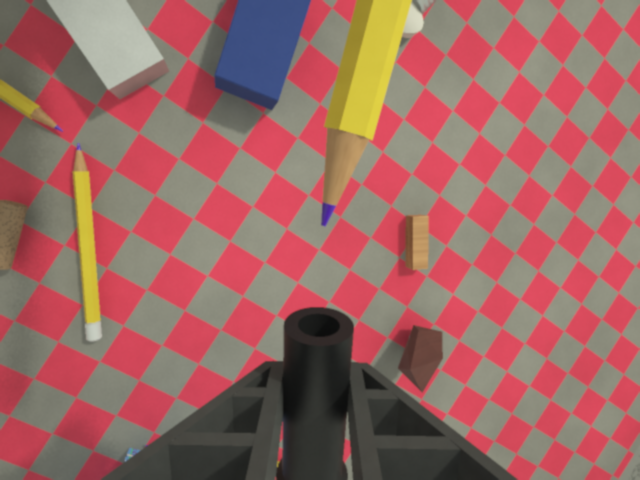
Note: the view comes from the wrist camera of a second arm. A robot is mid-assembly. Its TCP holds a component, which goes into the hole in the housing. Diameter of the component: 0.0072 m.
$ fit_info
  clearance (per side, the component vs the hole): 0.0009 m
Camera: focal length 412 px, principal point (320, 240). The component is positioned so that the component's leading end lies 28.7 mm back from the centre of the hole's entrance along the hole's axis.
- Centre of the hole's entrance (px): (318, 324)
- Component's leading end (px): (323, 225)
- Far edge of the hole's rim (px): (319, 313)
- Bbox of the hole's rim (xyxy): [297, 313, 340, 337]
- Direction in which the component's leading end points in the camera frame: [-0.26, 0.95, 0.19]
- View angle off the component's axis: 81°
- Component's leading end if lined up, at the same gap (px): (325, 194)
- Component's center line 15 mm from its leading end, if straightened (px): (328, 121)
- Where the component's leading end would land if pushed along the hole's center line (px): (316, 382)

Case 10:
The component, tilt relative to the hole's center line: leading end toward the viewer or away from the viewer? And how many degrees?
10° toward

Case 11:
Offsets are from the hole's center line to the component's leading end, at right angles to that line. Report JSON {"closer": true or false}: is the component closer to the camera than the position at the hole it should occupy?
{"closer": true}

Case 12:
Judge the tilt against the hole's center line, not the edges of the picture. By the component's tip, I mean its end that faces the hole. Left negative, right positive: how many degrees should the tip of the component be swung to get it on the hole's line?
12°
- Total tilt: 16°
